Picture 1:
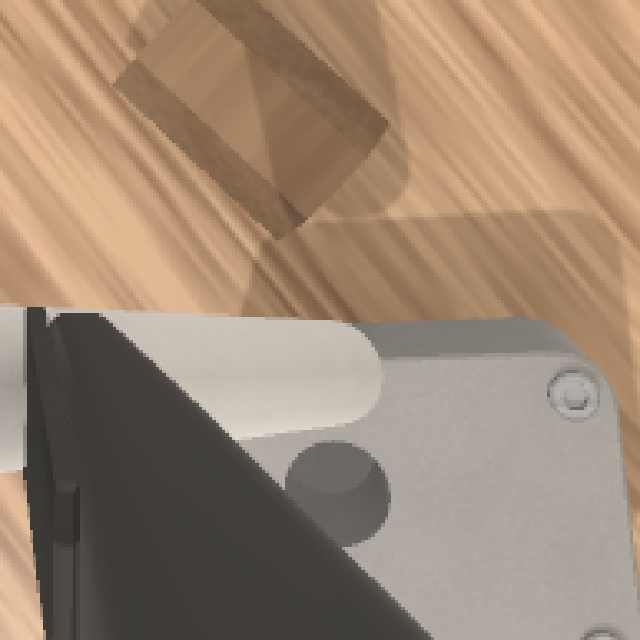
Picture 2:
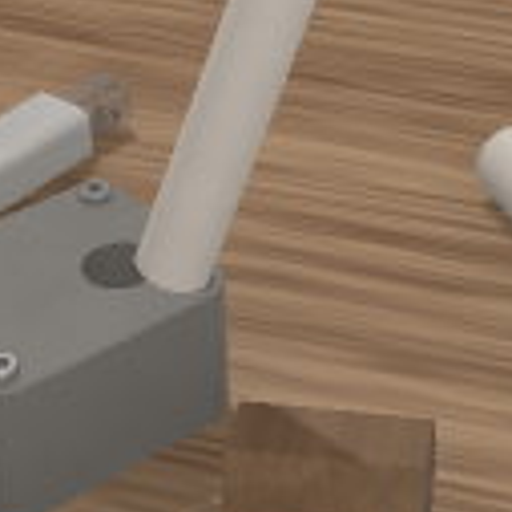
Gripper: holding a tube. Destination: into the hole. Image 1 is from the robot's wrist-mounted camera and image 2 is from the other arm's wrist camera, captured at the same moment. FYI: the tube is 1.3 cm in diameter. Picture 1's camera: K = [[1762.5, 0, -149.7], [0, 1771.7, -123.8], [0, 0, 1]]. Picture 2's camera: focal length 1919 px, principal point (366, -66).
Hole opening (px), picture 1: (337, 493)
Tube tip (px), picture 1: (331, 372)
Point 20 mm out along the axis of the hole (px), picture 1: (345, 536)
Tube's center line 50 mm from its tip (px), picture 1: (205, 378)
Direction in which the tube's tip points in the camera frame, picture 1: [0.50, 0.22, 0.84]
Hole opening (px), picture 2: (119, 265)
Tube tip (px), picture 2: (172, 267)
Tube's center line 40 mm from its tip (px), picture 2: (246, 68)
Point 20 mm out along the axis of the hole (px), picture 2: (113, 170)
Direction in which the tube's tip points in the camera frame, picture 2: [-0.34, 0.86, 0.38]
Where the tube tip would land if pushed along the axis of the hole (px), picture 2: (174, 314)
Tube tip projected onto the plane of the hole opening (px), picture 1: (328, 358)

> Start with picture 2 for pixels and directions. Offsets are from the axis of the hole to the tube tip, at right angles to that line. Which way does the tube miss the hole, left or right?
right

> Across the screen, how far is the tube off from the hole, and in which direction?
9.0 mm to the right

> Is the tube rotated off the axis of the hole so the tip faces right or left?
Left

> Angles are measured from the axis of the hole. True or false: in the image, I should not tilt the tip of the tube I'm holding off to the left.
True

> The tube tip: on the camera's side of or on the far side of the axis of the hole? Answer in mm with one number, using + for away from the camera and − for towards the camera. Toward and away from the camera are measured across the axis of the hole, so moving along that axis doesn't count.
-15.3

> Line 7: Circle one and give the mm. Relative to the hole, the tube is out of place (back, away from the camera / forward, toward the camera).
Forward, toward the camera, 15.3 mm

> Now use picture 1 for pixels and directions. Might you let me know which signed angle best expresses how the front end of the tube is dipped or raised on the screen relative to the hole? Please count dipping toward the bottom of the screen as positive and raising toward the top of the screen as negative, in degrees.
+9°
